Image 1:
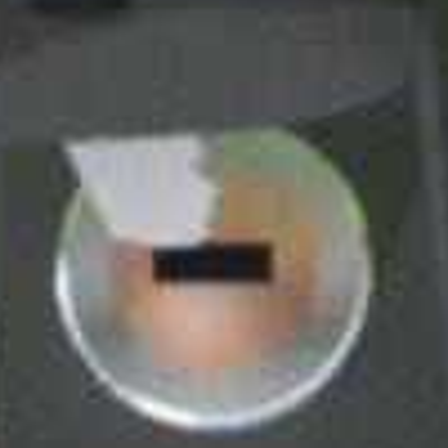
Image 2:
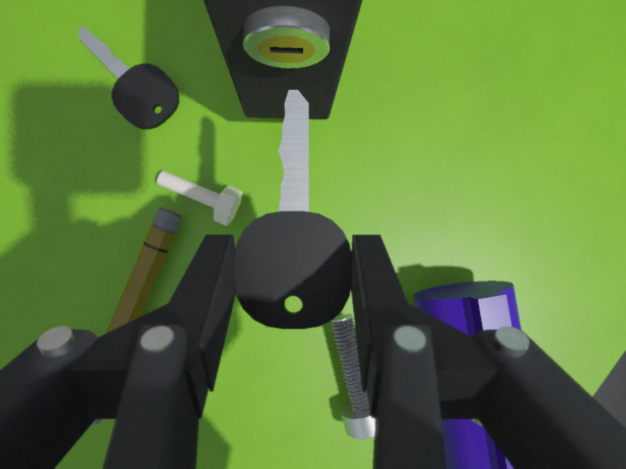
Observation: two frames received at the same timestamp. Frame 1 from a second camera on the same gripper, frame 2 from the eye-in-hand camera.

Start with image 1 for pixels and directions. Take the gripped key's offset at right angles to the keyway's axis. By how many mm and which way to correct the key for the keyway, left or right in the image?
1.6 mm right
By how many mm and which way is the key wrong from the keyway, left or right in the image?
1.6 mm left
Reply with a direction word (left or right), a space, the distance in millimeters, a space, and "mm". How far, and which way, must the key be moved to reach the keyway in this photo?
right 1.6 mm
